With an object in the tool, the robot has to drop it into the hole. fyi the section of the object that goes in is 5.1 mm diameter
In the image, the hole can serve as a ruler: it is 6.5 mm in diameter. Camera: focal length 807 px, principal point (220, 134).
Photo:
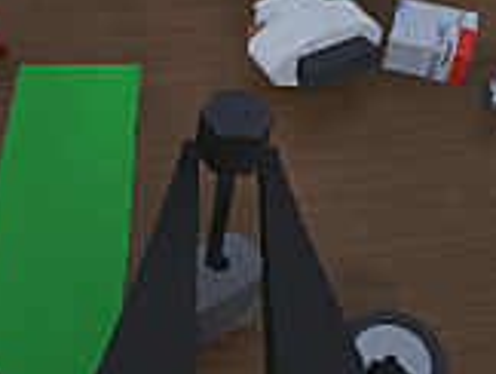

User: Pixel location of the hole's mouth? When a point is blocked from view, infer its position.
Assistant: (219, 262)

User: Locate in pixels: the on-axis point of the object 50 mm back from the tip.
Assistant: (230, 152)

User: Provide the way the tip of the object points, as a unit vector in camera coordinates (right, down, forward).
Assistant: [-0.11, 0.70, 0.71]

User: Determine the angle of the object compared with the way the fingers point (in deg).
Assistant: 90°

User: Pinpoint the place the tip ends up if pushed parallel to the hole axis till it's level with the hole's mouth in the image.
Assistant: (212, 269)

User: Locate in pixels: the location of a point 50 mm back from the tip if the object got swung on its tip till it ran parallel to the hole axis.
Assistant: (215, 158)

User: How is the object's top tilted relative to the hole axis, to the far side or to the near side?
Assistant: Far side

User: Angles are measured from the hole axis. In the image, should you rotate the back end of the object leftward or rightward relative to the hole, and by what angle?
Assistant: Leftward, 5°

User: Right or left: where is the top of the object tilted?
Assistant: right

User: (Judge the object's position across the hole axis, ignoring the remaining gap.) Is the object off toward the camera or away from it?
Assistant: toward
